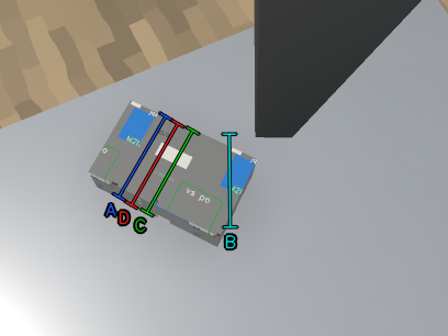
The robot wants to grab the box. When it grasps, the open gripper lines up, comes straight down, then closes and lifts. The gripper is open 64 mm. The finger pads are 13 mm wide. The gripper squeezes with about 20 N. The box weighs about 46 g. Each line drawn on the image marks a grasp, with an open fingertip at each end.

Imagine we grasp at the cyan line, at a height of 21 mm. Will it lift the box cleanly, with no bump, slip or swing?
No
